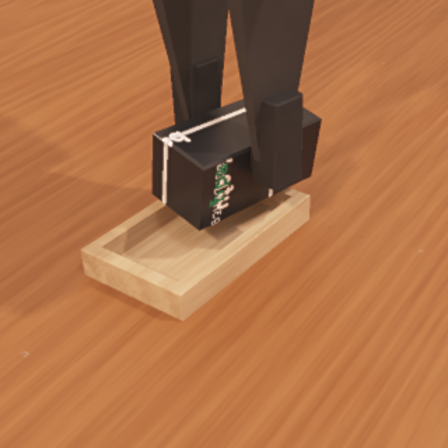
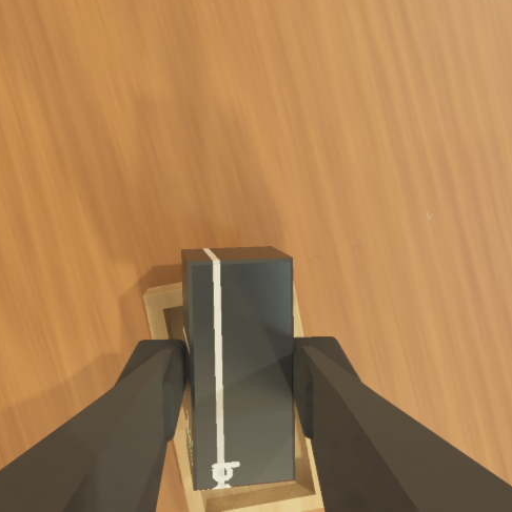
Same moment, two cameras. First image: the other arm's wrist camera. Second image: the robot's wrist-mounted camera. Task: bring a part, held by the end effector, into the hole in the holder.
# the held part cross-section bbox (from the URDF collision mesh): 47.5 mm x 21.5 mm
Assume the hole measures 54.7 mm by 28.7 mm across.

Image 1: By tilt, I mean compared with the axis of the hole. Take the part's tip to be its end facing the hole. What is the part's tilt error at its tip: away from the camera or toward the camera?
The tip is off by 6° away from the camera.
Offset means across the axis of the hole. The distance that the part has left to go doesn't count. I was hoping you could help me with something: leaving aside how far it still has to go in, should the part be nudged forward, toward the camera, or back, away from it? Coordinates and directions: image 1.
forward
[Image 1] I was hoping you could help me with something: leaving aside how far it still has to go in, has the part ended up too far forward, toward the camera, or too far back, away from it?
back
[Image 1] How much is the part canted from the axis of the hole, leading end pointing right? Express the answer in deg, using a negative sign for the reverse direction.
-7
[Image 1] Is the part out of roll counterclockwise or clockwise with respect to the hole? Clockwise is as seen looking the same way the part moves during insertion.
Clockwise
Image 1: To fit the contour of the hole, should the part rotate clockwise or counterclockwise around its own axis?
Counterclockwise
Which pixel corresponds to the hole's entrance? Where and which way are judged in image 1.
(201, 220)
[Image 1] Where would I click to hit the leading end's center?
(234, 186)
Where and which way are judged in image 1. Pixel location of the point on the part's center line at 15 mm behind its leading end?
(238, 145)
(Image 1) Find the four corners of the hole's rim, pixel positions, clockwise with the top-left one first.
(101, 246), (219, 169), (292, 196), (178, 281)
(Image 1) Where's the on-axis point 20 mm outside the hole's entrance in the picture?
(196, 160)
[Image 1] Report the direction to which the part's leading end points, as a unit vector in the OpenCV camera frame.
[-0.15, 0.69, 0.71]
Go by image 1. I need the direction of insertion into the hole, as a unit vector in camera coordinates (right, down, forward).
[-0.02, 0.76, 0.65]
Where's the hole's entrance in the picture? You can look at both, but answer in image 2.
(240, 403)
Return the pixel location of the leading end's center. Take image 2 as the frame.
(228, 345)
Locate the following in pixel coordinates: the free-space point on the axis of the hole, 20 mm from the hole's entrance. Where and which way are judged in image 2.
(241, 441)
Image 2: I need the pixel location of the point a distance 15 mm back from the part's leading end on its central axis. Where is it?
(238, 364)
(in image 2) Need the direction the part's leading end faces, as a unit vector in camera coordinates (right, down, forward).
[-0.16, -0.08, 0.98]
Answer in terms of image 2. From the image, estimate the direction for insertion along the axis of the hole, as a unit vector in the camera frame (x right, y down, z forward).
[-0.01, -0.11, 0.99]
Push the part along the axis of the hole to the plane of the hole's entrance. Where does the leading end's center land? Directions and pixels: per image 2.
(228, 340)
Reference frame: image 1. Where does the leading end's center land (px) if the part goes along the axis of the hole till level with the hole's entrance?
(234, 196)
